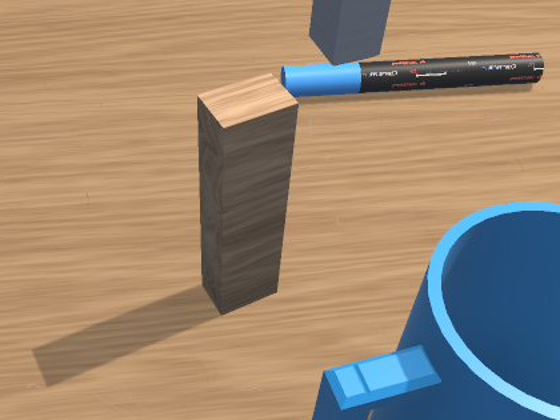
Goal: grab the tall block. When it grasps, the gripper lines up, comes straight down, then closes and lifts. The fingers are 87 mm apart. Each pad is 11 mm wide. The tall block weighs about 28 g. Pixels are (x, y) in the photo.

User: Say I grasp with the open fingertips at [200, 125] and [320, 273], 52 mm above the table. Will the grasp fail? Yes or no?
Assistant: No
